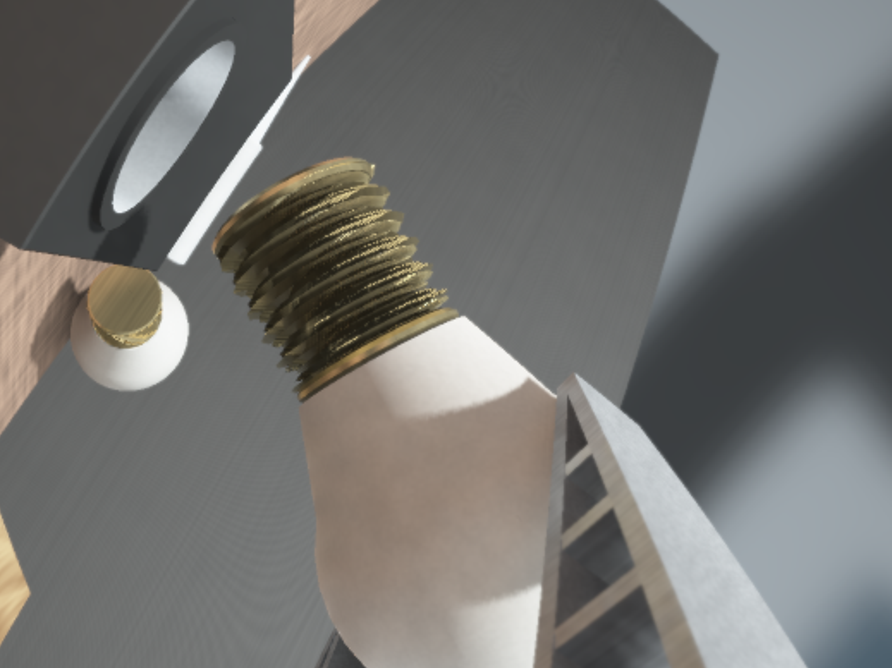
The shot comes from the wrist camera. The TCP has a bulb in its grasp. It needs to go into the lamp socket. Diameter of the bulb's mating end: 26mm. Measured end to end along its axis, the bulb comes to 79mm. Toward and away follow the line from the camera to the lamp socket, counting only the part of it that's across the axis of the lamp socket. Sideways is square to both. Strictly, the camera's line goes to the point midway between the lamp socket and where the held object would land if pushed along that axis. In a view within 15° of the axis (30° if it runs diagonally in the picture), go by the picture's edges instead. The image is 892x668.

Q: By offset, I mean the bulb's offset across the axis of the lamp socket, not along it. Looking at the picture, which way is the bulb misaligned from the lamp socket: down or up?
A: Down
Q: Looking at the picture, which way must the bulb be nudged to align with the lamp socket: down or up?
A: Up
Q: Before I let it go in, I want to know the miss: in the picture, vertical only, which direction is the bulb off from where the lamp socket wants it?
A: Down
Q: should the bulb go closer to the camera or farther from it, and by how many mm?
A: closer to the camera, 9 mm
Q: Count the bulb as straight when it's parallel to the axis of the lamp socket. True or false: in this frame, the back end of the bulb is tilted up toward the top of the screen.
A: False
